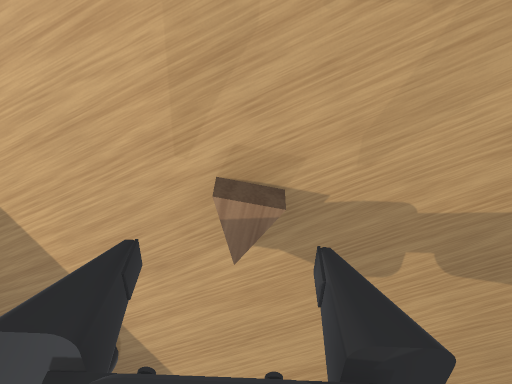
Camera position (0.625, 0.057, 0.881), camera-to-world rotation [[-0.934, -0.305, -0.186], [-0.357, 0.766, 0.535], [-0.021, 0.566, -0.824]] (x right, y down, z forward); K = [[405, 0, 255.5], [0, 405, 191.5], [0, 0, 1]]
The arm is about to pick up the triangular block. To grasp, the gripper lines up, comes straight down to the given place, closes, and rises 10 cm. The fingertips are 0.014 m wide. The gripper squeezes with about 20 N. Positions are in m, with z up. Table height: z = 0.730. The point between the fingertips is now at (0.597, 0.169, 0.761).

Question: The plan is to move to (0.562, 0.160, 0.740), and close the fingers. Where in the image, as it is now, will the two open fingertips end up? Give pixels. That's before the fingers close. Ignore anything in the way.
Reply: (234, 228) and (390, 235)

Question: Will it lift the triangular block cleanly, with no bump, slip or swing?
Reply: No

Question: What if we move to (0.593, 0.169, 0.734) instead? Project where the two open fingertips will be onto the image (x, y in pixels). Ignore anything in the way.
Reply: (165, 214) and (318, 220)

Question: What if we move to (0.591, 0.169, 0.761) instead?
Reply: (155, 255) and (328, 262)

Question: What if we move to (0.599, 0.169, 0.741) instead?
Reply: (147, 220) and (306, 227)

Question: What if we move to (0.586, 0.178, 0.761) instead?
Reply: (163, 274) and (330, 281)

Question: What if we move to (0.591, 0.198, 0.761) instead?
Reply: (142, 300) and (300, 306)

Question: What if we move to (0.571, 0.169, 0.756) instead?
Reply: (204, 261) and (370, 267)
